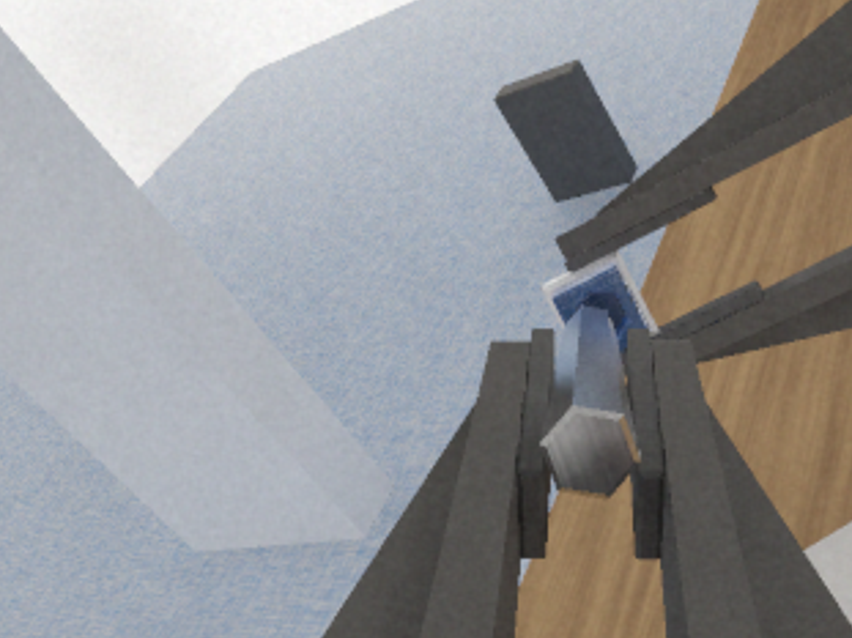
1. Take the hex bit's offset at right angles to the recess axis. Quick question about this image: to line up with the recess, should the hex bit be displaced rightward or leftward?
It should be displaced rightward.

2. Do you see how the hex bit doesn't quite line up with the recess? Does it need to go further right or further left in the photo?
It needs to go further right.

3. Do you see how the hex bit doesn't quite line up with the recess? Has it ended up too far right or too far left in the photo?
It's ended up too far left.

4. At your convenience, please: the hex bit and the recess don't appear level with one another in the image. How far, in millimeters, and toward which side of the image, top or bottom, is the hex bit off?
Toward the bottom, 2 mm

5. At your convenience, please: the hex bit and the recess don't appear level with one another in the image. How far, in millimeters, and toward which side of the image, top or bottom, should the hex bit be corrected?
Toward the top, 2 mm

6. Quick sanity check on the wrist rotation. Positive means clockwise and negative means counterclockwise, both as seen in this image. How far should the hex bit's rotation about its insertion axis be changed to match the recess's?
-7°

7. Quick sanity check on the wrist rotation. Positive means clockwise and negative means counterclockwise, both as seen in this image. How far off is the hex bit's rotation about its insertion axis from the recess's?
7°
